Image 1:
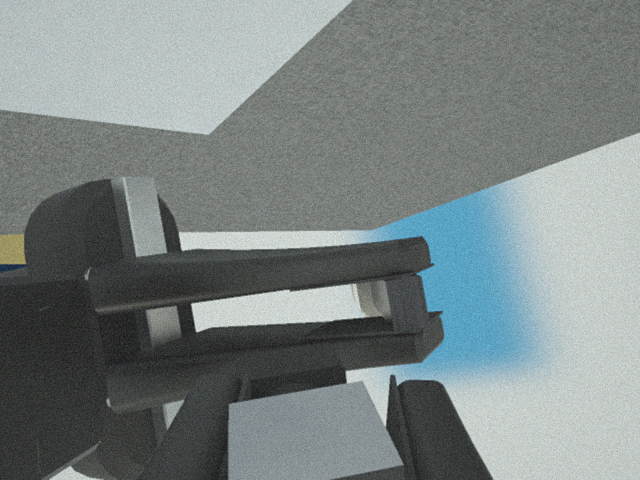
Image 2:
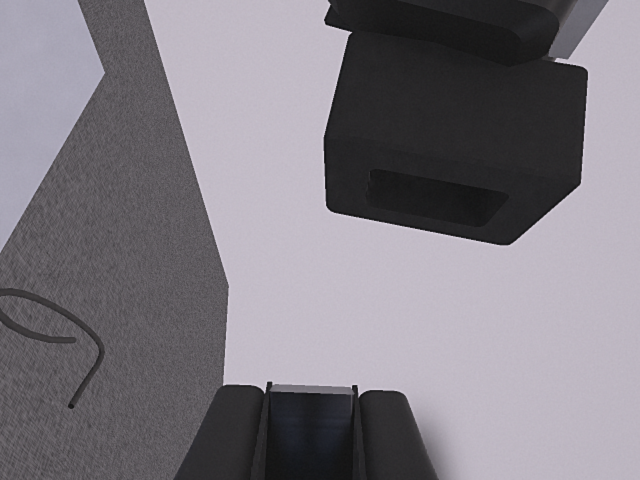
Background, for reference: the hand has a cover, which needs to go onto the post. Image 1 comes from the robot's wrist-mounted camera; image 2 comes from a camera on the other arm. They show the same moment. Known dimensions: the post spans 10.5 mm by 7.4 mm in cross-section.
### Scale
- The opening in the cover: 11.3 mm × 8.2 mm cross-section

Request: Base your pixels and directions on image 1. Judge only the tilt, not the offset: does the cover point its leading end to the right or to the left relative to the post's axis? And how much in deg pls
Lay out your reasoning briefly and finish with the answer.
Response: Leading end at (290, 403)
10 mm back along its center line: (297, 437)
If it were straight, that would be at (286, 427)
The difference has a component of 11.3 px to the right
At about 7.08 px/mm, that's 11.3 / 7.08 = 1.6 mm
Its back end leans asin(1.6 / 10) = 9° that way, so its leading end points to the left
Final answer: 9° left
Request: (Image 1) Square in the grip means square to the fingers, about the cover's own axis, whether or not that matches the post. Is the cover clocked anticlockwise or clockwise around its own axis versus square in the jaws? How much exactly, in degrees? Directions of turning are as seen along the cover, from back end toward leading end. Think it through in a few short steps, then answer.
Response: Across its leading end, its midline runs from (241, 412) to (338, 395)
Square in the fingers, that would run from (241, 406) to (339, 401)
So it's rolled about 8° anticlockwise
Final answer: 8° anticlockwise
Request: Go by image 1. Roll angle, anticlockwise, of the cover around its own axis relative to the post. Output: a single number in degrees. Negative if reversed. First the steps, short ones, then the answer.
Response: Across its leading end, its midline runs from (241, 412) to (338, 395)
Matched to the post, that would run from (241, 415) to (338, 392)
So it's rolled about 3° clockwise
Final answer: -3
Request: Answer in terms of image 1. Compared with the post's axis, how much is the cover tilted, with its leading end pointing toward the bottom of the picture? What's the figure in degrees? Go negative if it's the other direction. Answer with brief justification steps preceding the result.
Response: Leading end at (290, 403)
10 mm back along its center line: (297, 437)
If it were straight, that would be at (286, 427)
The difference has a component of 10.9 px toward the bottom of the picture
At about 7.1 px/mm, that's 10.9 / 7.1 = 1.5 mm
Its back end leans asin(1.5 / 10) = 9° that way, so its leading end points toward the top of the picture
Final answer: -9
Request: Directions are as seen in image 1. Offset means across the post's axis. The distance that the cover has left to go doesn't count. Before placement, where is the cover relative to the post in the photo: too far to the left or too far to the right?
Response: It's too far to the left.
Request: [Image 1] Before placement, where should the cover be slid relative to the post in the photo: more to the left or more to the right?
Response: It should be slid more to the right.
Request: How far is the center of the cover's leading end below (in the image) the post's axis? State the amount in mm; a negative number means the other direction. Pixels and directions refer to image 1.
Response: +13.7
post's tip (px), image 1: (407, 303)
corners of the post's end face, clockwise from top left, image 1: (385, 281), (421, 274), (430, 326), (394, 332)
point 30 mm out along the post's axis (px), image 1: (445, 330)
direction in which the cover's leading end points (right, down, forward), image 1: [-0.15, -0.15, 0.98]
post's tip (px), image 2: (312, 389)
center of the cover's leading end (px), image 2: (430, 200)
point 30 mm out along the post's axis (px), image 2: (320, 165)
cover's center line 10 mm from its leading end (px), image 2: (446, 102)
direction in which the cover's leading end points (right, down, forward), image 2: [-0.21, 0.93, -0.29]
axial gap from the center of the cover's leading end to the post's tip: 19.2 mm
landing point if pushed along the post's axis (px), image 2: (430, 432)
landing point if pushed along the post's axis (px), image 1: (297, 372)
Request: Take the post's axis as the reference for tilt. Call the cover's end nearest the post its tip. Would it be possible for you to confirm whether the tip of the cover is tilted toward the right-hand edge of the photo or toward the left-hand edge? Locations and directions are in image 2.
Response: It is tilted toward the left-hand edge.
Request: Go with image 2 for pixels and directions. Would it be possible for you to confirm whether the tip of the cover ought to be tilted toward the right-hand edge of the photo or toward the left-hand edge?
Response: It ought to be tilted toward the right-hand edge.
